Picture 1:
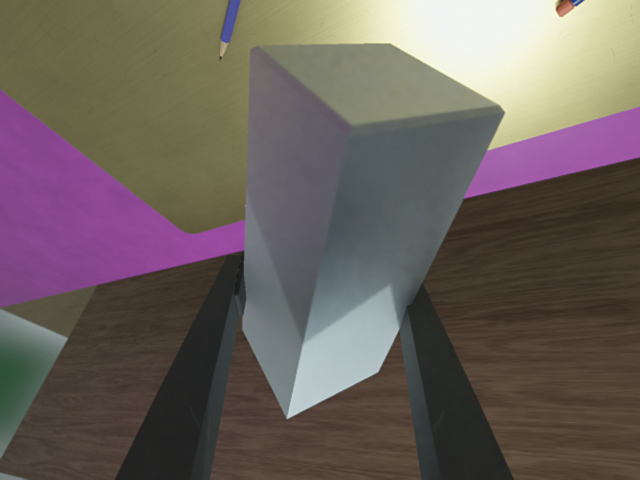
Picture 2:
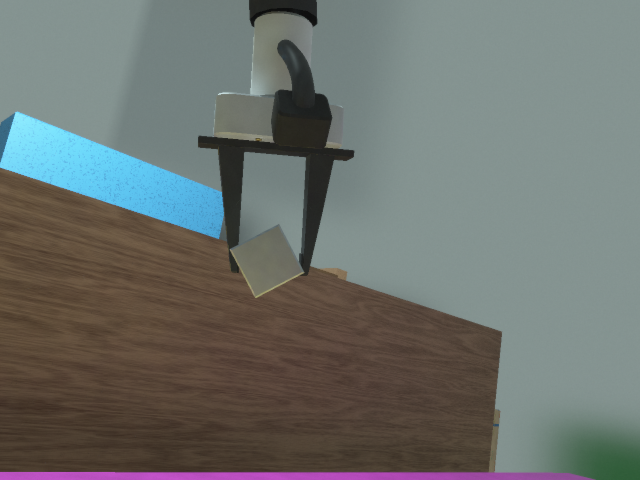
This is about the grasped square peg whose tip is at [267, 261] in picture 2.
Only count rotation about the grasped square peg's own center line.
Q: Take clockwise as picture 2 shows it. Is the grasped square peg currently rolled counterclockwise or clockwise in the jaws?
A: Counterclockwise
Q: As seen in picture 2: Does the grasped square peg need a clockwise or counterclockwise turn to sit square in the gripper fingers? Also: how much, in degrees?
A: 31.0° clockwise
